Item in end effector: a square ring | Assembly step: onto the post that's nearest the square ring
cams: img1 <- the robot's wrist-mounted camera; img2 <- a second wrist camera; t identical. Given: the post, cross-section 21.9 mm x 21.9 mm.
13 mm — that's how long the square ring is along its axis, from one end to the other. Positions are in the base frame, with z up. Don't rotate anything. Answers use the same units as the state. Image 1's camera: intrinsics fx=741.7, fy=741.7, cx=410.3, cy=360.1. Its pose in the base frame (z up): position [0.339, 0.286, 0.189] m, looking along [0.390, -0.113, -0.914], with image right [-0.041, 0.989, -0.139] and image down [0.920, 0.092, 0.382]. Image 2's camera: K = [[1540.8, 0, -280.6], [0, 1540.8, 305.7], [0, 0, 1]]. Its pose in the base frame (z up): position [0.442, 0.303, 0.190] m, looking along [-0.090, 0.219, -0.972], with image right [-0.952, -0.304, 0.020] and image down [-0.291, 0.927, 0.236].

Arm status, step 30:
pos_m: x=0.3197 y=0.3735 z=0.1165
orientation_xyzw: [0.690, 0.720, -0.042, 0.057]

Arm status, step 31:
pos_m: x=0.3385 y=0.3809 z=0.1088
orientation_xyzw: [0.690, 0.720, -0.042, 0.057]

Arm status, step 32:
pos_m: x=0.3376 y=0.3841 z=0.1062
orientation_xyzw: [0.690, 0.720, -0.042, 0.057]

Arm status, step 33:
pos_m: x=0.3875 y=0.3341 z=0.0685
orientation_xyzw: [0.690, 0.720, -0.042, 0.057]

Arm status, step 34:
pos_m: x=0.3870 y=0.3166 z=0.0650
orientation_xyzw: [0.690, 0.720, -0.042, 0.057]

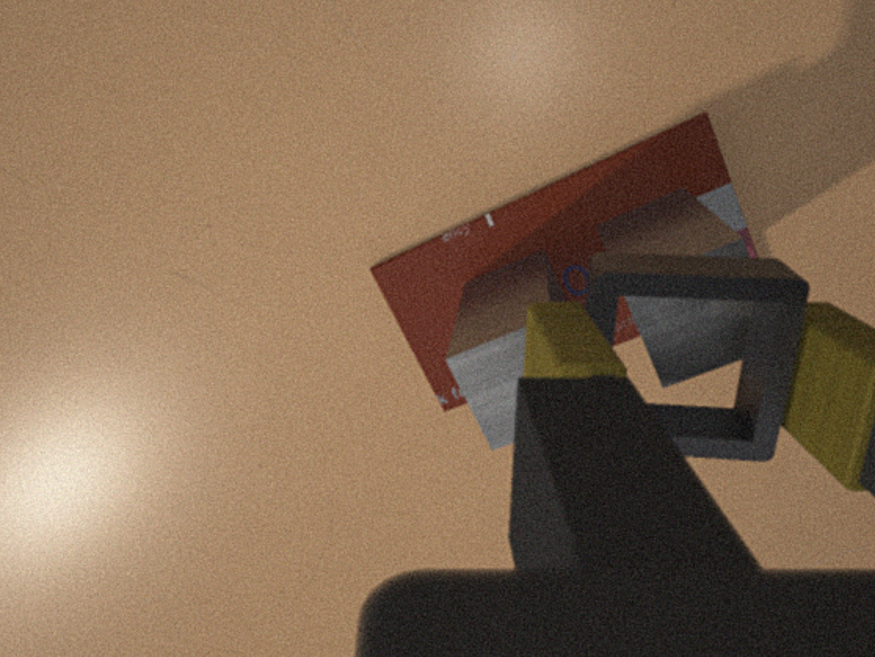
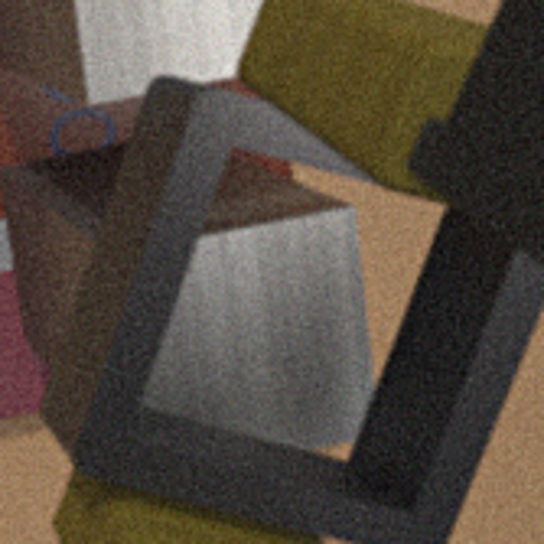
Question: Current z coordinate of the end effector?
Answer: 0.0650 m
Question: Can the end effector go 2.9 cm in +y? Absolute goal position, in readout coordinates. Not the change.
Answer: x=0.3870 y=0.3456 z=0.0650
